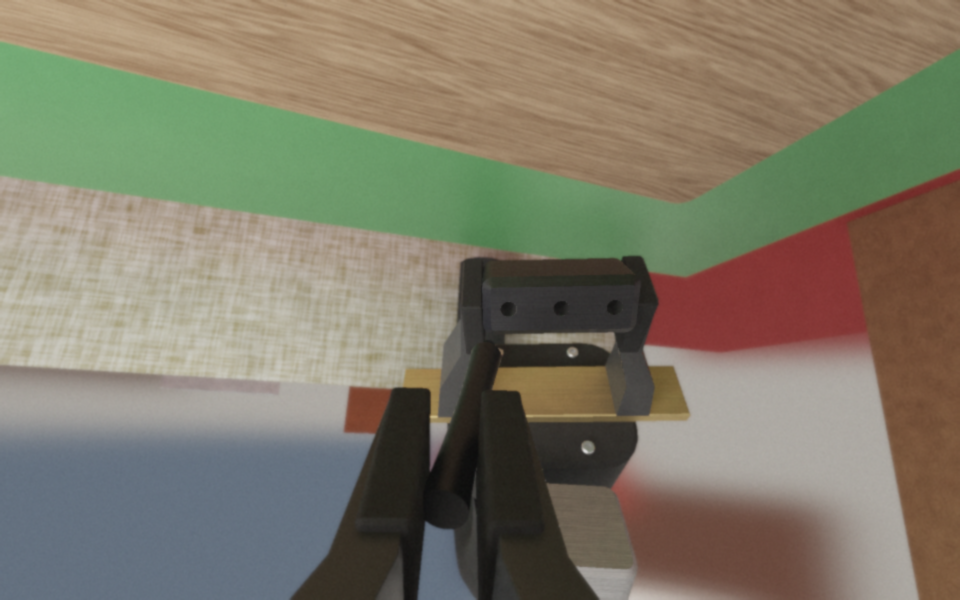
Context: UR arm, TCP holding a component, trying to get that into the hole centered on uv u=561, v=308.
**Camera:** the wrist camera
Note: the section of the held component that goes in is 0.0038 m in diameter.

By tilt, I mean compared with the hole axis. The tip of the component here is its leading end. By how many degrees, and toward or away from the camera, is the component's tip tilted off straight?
2 degrees, away from the camera.
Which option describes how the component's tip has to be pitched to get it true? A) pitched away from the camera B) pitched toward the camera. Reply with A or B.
B
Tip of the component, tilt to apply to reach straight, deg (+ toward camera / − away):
2°
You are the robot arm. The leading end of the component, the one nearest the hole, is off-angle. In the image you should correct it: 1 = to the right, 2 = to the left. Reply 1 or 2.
2
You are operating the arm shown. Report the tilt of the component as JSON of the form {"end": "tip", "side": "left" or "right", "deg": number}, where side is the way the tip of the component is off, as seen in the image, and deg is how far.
{"end": "tip", "side": "right", "deg": 7}
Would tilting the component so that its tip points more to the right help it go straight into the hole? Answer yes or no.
no
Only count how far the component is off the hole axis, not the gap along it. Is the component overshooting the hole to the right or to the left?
left
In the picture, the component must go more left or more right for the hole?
More right
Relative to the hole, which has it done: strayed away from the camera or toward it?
away
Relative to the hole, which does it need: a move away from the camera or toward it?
toward
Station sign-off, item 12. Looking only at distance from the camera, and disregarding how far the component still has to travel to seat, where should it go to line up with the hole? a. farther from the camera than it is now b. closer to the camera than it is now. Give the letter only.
b
